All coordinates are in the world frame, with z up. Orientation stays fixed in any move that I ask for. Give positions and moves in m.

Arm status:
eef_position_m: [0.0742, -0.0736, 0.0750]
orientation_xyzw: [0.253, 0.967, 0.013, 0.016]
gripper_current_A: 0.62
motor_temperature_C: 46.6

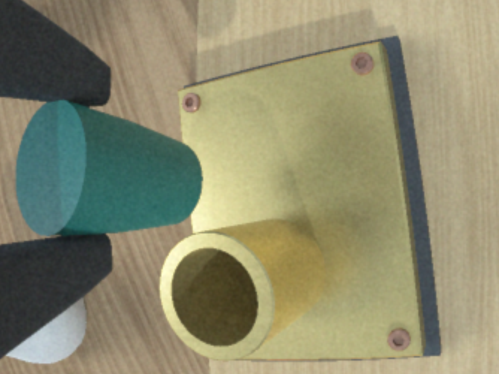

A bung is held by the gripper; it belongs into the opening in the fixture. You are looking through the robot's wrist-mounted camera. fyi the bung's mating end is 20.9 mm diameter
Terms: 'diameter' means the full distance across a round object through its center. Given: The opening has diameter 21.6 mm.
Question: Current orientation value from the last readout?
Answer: [0.253, 0.967, 0.013, 0.016]
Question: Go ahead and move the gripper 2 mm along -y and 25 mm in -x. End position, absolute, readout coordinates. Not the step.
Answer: [0.0492, -0.0756, 0.0750]
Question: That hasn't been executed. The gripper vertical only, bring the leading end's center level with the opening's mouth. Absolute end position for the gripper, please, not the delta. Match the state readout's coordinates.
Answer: [0.0742, -0.0736, 0.0717]
